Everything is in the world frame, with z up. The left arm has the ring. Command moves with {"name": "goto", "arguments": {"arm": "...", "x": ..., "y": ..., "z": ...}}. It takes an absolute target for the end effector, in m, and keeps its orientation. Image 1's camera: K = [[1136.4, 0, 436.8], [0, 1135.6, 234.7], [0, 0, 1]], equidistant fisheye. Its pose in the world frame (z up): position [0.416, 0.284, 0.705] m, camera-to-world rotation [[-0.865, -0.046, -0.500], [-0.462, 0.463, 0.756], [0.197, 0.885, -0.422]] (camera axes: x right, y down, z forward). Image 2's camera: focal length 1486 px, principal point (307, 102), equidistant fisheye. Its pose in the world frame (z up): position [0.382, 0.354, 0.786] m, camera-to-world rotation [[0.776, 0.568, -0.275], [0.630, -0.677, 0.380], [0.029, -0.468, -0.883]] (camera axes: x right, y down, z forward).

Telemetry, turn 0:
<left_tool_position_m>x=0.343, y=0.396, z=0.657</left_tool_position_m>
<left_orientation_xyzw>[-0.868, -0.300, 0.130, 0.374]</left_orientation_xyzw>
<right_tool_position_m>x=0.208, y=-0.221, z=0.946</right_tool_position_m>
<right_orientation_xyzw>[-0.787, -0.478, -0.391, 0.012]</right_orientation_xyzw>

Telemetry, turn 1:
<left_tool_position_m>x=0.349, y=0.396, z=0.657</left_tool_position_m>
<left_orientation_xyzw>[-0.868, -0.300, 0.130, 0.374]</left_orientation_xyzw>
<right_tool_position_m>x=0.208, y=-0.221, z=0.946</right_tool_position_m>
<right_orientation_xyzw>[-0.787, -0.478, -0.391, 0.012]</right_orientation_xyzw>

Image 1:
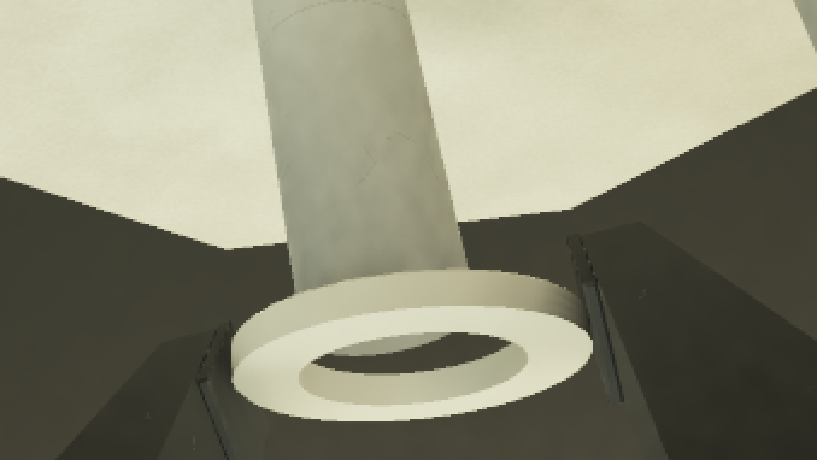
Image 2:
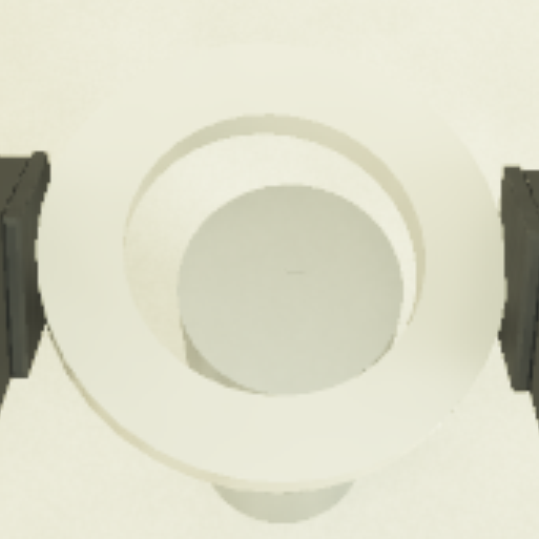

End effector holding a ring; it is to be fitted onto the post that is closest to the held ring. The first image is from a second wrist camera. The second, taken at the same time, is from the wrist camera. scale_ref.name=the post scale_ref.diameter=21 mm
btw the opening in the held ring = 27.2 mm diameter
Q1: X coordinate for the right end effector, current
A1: 0.208 m
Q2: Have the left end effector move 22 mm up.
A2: {"name": "goto", "arguments": {"arm": "left", "x": 0.349, "y": 0.396, "z": 0.679}}
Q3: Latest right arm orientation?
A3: [-0.787, -0.478, -0.391, 0.012]
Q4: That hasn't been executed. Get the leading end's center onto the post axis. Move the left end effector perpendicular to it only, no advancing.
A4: {"name": "goto", "arguments": {"arm": "left", "x": 0.351, "y": 0.396, "z": 0.657}}
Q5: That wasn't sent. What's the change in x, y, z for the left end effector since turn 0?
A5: x=0.006, y=0.000, z=0.000
